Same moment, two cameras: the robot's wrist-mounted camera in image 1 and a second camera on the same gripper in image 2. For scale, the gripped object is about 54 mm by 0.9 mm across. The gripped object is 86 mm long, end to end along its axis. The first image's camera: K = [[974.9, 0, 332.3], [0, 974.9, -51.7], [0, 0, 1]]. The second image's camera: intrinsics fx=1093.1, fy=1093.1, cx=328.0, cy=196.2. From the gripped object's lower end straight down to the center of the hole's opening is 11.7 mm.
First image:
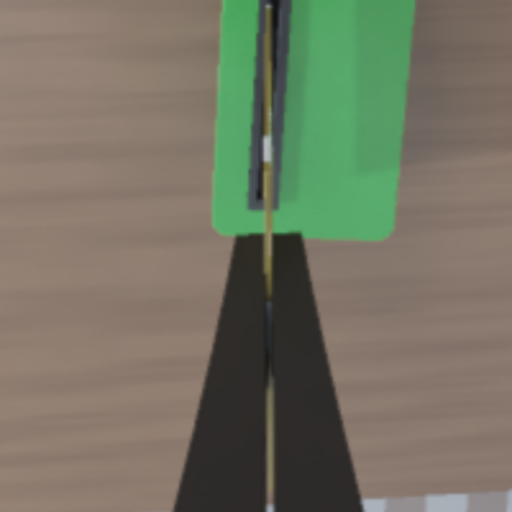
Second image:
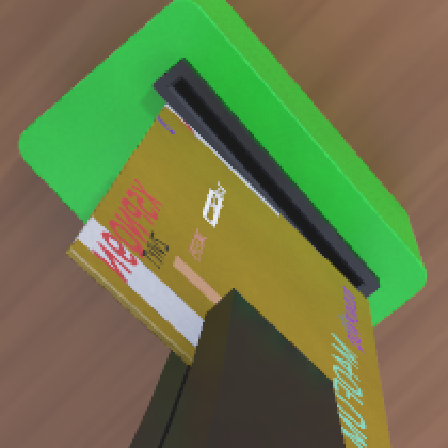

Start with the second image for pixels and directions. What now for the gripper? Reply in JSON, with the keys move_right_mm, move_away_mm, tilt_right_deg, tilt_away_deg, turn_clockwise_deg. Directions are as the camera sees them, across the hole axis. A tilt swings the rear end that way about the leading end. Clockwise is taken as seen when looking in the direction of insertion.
{"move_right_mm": -0.2, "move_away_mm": -0.2, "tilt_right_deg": 0, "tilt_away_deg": 0, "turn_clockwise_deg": 4}
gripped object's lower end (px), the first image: (269, 115)
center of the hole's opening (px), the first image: (269, 97)
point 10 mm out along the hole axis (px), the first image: (269, 113)
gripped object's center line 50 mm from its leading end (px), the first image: (269, 220)
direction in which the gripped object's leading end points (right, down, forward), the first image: [-0.06, -0.22, 0.97]
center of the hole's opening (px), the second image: (269, 188)
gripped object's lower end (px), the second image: (268, 205)
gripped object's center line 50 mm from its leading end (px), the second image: (257, 299)
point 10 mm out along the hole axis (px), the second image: (268, 202)
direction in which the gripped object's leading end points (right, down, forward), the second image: [-0.02, -0.27, 0.96]
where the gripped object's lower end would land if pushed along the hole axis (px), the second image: (270, 189)
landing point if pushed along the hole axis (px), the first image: (269, 96)
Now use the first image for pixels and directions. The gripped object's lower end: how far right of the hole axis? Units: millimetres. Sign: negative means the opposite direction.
0.0
